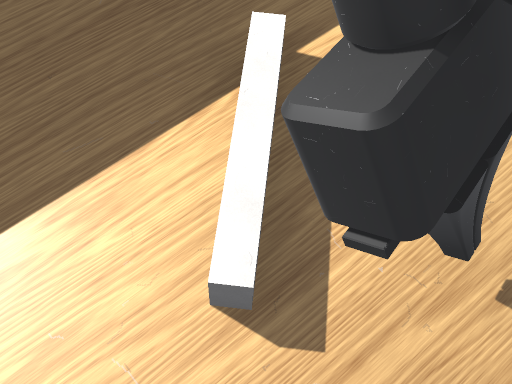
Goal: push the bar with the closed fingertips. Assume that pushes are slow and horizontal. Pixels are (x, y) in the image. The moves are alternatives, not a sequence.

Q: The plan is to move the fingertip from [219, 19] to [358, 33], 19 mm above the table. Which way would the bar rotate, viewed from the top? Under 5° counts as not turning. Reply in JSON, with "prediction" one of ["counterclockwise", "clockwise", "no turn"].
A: {"prediction": "clockwise"}

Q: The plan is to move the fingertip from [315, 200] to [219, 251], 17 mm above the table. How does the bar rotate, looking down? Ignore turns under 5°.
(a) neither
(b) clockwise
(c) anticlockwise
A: b

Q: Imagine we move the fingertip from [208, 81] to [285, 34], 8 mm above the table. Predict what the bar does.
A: It slides, and turns clockwise by about 10° (seen from above).
